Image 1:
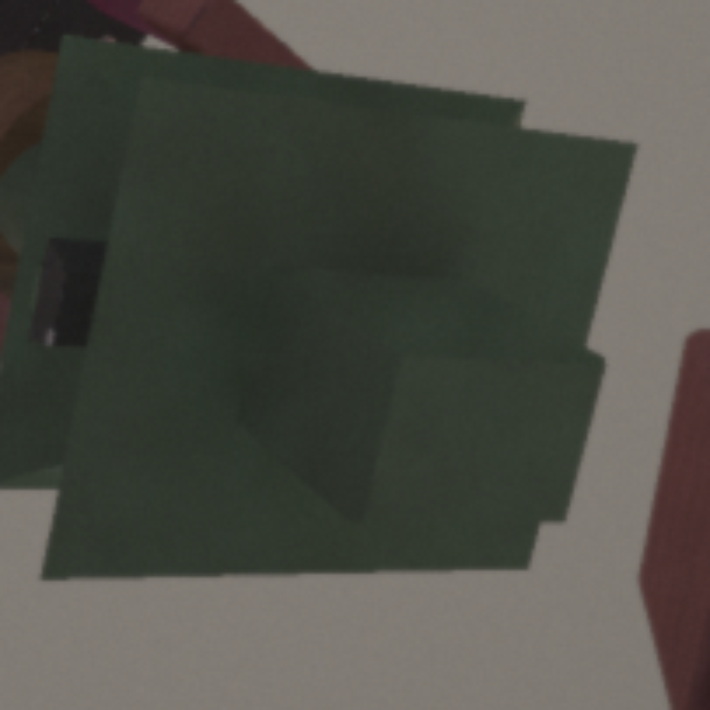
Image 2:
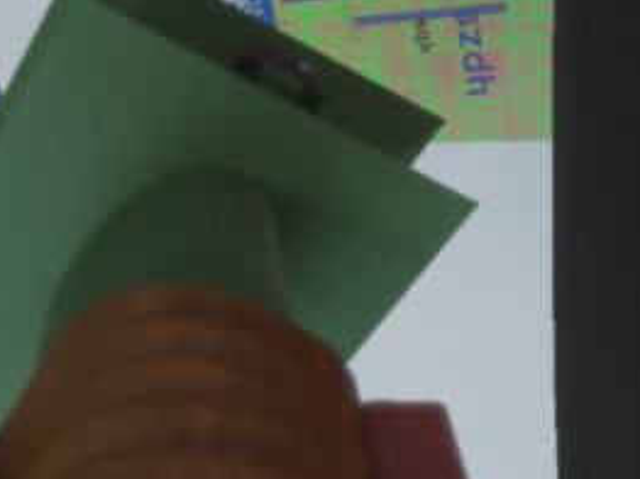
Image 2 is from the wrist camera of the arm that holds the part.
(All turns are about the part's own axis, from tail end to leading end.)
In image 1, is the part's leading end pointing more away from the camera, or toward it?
toward
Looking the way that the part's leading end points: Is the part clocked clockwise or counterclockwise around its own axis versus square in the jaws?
clockwise
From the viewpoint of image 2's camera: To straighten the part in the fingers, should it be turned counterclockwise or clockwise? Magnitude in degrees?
counterclockwise, 28.0°
